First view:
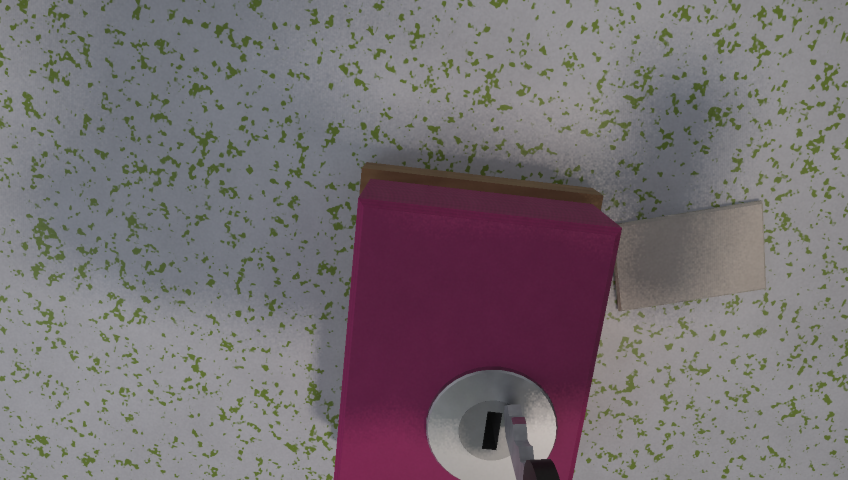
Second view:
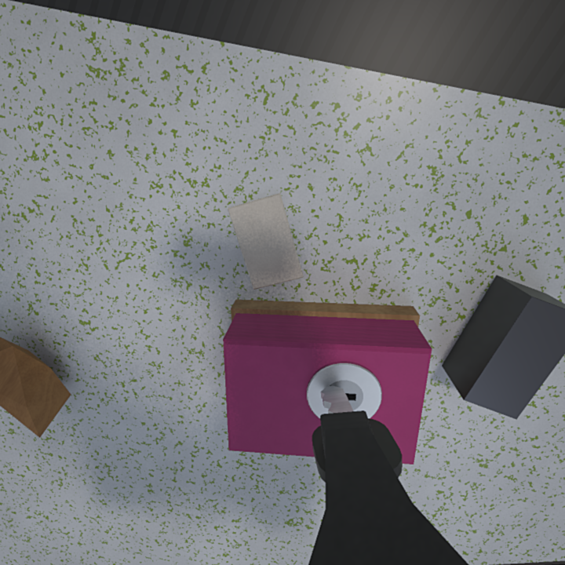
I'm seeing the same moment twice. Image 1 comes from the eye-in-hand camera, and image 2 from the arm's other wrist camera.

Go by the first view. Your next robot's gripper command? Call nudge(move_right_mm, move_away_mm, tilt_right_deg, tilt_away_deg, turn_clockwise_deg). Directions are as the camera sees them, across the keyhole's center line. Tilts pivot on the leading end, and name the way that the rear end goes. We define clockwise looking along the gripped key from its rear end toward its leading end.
nudge(-4.8, 4.3, -2, -10, 7)
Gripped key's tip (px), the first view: (510, 410)
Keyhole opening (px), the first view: (492, 430)
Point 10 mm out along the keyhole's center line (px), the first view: (496, 457)
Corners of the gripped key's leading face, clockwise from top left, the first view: (504, 406), (517, 405), (516, 415), (503, 416)
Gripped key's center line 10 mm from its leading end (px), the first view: (519, 443)
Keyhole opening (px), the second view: (344, 396)
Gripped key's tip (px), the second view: (330, 389)
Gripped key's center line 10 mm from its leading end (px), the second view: (336, 403)
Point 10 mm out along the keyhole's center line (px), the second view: (346, 413)
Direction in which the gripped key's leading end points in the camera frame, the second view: [-0.07, -0.23, 0.97]
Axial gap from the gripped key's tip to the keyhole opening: 0.5 mm
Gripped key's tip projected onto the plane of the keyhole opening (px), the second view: (329, 388)
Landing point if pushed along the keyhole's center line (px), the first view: (510, 409)
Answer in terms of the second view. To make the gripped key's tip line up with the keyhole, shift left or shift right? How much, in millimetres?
5.0 mm right
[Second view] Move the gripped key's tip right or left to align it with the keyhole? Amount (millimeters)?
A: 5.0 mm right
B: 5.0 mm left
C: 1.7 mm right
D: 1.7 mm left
A
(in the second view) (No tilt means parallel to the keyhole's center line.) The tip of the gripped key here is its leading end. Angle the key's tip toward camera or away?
toward
